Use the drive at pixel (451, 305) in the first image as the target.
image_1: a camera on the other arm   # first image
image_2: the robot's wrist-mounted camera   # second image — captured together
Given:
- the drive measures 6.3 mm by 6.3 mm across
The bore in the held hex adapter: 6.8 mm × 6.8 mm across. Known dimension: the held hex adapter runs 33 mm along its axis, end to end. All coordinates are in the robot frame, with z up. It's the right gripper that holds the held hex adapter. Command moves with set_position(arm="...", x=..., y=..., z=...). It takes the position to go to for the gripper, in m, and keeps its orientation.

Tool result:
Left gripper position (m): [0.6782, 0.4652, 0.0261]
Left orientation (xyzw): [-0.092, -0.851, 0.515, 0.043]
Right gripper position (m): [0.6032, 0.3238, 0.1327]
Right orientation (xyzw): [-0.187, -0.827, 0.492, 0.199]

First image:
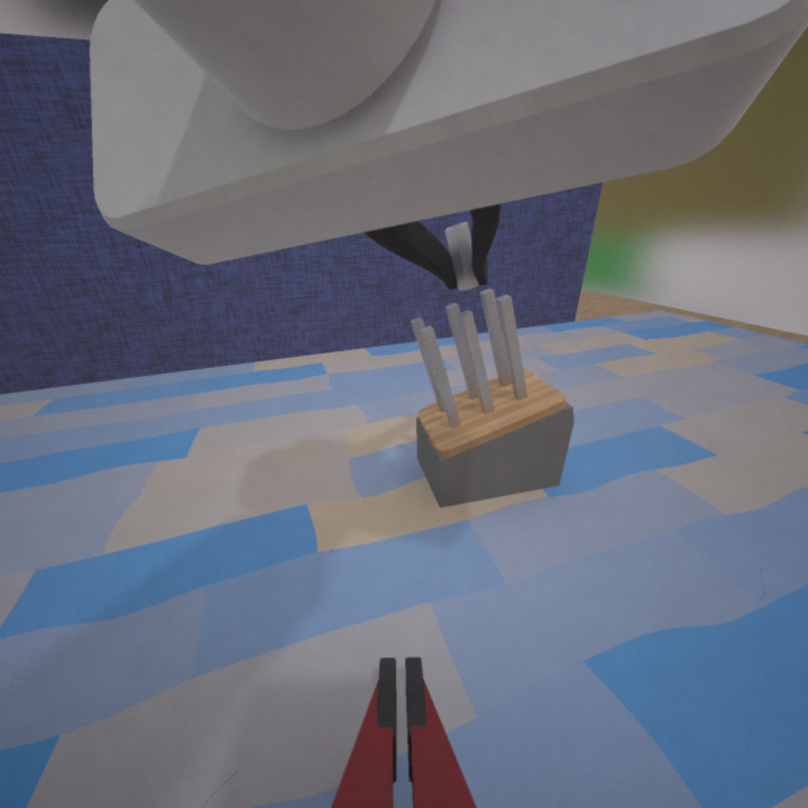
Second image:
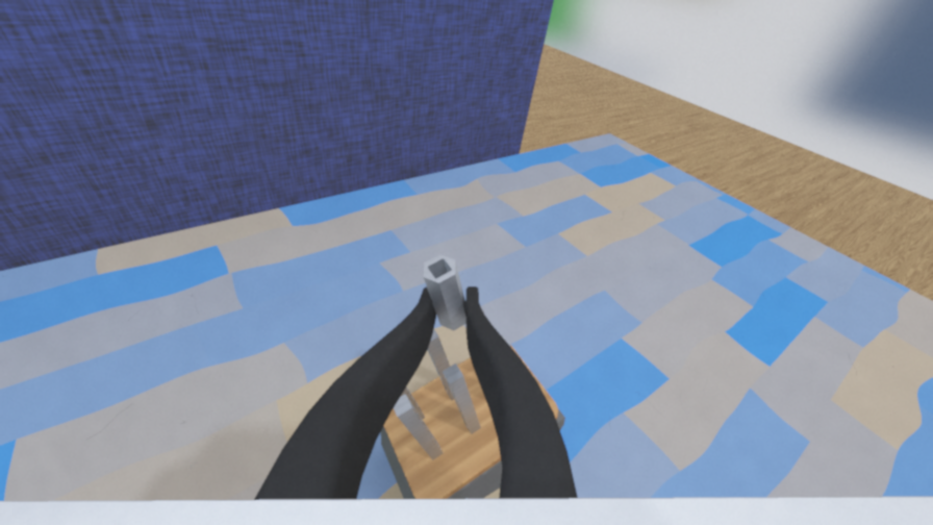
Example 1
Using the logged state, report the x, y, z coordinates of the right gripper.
[0.6032, 0.3238, 0.1327]
